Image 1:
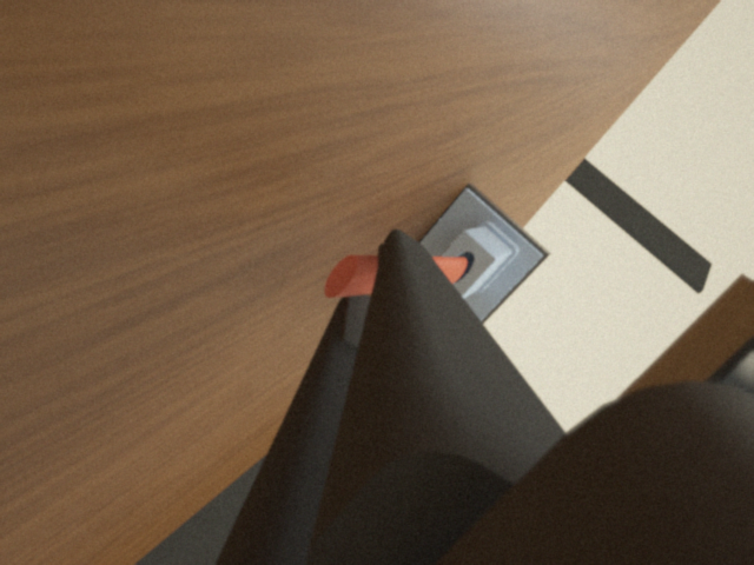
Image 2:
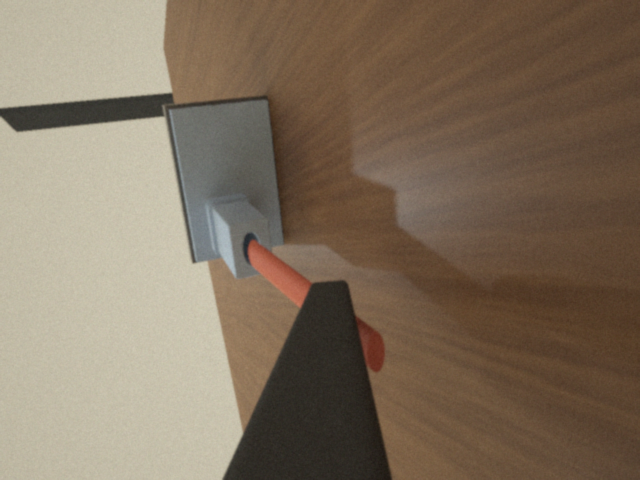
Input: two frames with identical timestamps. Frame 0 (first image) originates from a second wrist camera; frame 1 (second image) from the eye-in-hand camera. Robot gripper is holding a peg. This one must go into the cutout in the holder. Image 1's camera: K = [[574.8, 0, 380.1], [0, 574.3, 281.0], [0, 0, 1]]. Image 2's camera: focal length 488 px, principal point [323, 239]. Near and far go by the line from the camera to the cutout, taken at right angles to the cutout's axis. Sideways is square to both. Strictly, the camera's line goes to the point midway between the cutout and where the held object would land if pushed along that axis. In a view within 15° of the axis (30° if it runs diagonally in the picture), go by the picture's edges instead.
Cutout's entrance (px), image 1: [459, 267]
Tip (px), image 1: [454, 271]
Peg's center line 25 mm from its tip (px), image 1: [433, 272]
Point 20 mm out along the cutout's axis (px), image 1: [446, 273]
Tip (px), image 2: [255, 254]
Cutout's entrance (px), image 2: [252, 249]
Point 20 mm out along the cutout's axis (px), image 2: [263, 262]
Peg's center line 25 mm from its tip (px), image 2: [278, 273]
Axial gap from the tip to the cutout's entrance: 8.8 mm
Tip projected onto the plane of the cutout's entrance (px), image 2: [250, 248]
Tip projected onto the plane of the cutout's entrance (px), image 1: [460, 269]
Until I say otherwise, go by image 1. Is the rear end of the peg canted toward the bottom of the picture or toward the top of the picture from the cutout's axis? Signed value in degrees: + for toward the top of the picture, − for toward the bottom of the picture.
7
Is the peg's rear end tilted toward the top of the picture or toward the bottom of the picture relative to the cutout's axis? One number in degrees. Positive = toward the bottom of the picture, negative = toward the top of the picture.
-7
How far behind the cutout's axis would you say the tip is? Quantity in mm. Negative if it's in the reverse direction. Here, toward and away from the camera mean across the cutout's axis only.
0.0
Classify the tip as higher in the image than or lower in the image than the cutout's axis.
Lower
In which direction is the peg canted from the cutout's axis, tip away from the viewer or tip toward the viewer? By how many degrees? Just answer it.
1 degree toward
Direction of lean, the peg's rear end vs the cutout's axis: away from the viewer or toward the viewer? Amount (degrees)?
1 degree away
